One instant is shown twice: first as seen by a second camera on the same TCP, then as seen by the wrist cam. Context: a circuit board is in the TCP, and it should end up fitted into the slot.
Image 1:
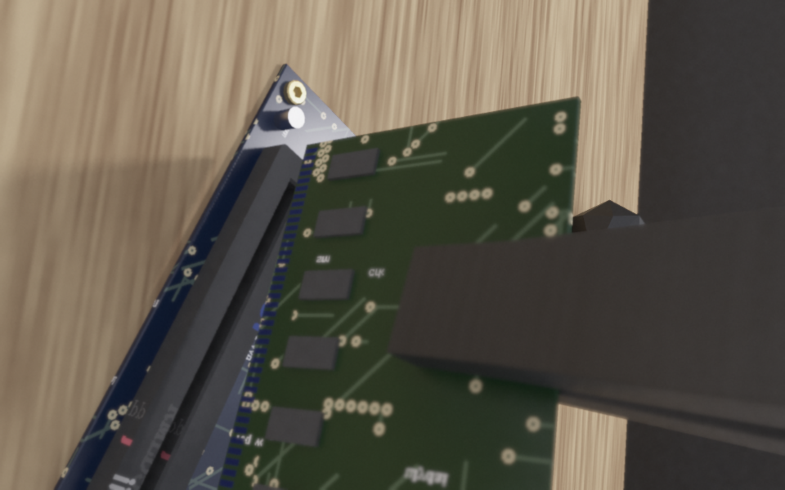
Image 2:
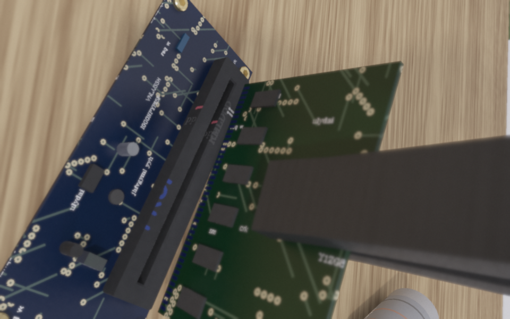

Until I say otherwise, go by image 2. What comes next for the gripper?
Tilt the circuit board's tail end 3.4 deg up in the image and 8.3 deg farther from the camera, pivoting on its leading end. Roll it 7.7 deg clockwise, as seen from its tail end. Move the circuit board 6.9 mm up in the image and 3.3 mm farther from the camera. Then push it straight in.

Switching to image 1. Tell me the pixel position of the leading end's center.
[263, 319]

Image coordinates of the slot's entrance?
[217, 347]

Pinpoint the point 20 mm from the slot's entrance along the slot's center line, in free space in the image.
[274, 357]

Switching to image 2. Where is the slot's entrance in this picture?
[192, 171]

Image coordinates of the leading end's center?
[205, 190]

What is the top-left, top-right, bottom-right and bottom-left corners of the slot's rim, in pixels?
[230, 80], [234, 84], [145, 283], [138, 280]

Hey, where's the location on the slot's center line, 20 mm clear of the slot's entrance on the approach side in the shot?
[230, 172]

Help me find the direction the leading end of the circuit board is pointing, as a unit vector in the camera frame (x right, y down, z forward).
[-0.65, -0.04, 0.76]

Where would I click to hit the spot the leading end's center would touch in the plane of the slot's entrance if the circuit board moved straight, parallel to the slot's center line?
[184, 189]

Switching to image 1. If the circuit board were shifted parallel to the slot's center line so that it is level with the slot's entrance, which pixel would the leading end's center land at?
[231, 315]
